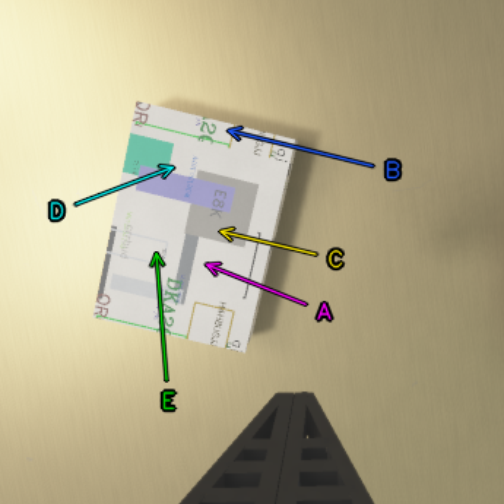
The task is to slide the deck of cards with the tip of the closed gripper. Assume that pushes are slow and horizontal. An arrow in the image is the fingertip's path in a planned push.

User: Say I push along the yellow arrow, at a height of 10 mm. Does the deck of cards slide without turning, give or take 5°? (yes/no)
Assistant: yes
